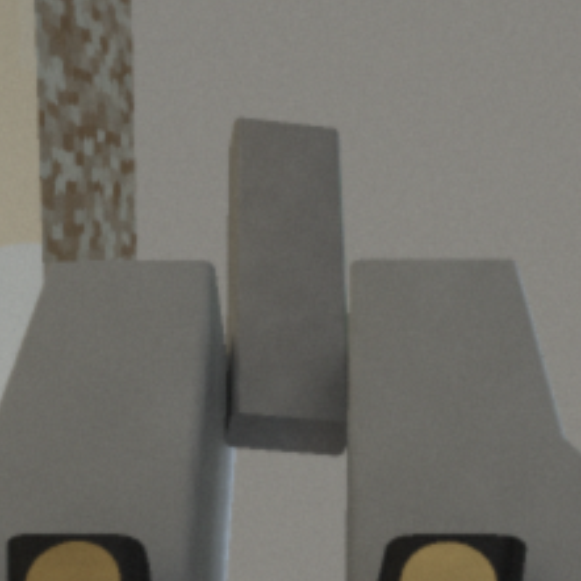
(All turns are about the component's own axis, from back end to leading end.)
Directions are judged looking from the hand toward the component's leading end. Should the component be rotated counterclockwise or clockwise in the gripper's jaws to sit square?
counterclockwise

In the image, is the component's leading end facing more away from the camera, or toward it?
away
